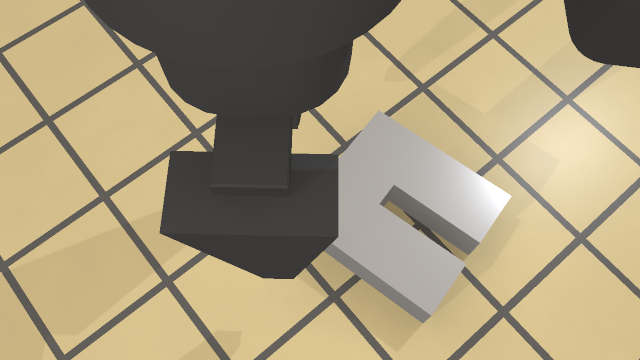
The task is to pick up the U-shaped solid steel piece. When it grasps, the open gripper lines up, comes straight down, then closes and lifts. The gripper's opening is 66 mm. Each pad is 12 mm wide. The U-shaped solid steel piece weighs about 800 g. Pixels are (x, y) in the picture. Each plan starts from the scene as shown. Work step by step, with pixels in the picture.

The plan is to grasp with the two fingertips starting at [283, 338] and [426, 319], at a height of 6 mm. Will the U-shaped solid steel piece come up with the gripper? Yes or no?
Way in: a finger hits the U-shaped solid steel piece at [432, 301].
Answer: No

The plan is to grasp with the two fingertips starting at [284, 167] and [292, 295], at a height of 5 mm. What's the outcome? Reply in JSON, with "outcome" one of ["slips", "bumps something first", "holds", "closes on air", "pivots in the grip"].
Way in: clear.
The fingers overlap it by 16 mm from their tips.
They meet a corner or a slope.
That's too steep for friction to hold.
Answer: {"outcome": "slips"}
